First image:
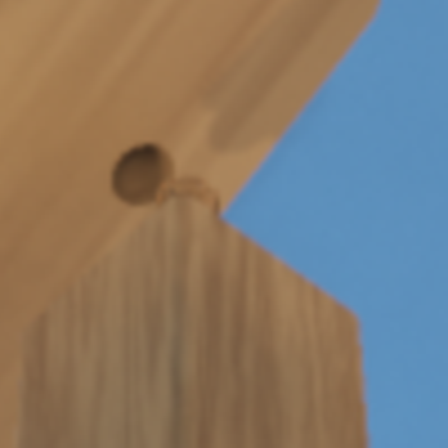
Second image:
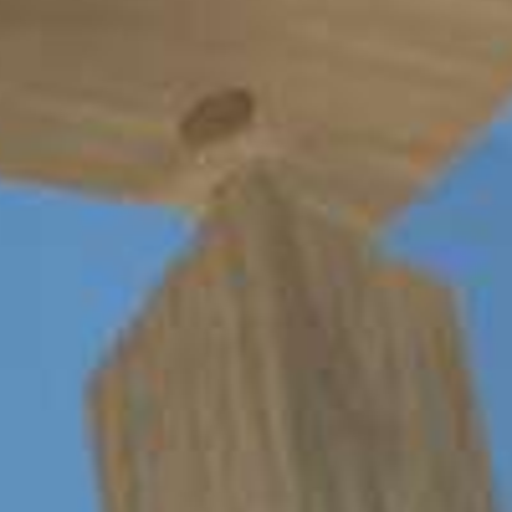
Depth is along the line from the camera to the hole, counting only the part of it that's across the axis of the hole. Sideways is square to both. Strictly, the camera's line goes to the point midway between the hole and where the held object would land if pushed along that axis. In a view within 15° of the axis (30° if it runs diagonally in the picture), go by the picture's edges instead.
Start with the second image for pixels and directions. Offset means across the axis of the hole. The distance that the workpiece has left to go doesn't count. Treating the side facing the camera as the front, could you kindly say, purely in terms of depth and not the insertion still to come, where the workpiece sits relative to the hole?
Behind it

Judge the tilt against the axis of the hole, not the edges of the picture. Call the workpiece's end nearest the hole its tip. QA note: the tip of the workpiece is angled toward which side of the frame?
Right

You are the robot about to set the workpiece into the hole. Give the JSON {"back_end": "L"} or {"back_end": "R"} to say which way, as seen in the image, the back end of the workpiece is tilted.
{"back_end": "L"}

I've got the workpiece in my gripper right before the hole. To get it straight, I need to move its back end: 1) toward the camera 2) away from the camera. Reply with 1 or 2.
2

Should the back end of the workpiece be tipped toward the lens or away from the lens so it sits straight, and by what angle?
Away from the lens, 22°
